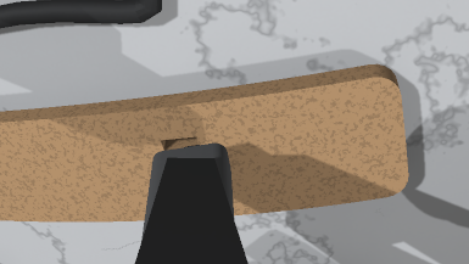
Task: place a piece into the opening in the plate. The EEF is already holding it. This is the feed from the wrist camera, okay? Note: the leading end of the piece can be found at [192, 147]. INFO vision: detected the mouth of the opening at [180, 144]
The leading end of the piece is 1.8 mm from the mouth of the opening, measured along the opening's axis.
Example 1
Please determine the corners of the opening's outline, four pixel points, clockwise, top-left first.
[160, 140], [196, 136], [199, 148], [164, 151]

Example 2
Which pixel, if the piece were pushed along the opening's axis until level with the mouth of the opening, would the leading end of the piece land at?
[194, 142]

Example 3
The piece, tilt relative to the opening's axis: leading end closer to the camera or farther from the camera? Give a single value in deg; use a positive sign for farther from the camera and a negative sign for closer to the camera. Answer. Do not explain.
5

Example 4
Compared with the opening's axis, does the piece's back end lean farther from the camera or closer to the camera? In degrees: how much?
Closer, 5°

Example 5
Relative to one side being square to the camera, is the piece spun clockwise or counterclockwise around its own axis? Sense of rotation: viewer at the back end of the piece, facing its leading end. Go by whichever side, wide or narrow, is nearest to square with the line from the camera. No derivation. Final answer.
Counterclockwise

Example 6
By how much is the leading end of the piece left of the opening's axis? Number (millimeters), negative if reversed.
-3

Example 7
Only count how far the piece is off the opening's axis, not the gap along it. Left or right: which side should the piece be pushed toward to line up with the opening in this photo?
left

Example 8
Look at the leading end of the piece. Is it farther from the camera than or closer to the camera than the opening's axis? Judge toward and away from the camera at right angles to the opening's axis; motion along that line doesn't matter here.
Closer

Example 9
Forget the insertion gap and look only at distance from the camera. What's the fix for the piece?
Move it away from the camera.

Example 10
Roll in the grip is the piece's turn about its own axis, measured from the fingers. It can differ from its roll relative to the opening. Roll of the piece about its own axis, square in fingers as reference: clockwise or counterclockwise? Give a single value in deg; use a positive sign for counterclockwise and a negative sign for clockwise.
13

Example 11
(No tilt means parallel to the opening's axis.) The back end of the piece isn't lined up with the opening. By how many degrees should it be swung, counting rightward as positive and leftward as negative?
-9°

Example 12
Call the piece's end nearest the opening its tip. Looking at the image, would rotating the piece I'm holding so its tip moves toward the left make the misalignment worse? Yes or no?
Yes
